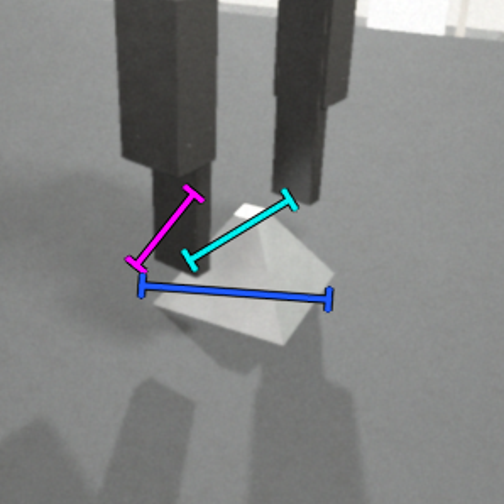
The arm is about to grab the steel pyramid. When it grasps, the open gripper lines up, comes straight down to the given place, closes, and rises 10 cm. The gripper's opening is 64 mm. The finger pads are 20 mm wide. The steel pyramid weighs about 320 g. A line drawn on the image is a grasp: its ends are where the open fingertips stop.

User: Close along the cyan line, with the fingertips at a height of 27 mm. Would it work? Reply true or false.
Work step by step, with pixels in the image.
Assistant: Open fingertips: [189, 260] and [289, 199]
Way in: clear.
The fingers overlap it by 8 mm from their tips.
They meet a corner or a slope.
That's too steep for friction to hold.
Answer: false
